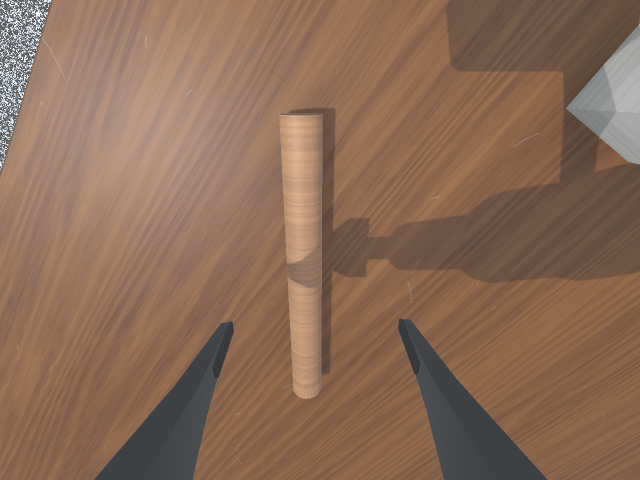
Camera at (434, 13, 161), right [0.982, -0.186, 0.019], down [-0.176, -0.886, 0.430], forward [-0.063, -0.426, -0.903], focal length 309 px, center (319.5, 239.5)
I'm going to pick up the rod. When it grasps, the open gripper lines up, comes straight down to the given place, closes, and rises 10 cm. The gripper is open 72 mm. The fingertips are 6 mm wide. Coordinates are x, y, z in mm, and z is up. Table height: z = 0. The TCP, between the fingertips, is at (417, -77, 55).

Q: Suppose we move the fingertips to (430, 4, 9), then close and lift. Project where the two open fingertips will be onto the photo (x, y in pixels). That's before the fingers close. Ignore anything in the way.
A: (229, 116) and (387, 115)

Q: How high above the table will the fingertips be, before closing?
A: 9 mm

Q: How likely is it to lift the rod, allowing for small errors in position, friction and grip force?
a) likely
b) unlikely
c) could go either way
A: a

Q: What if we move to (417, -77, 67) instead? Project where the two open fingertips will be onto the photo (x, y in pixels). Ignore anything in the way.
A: (226, 347) and (406, 344)

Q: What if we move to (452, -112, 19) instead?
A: (325, 319) and (448, 317)

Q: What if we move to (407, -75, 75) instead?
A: (191, 363) and (383, 360)
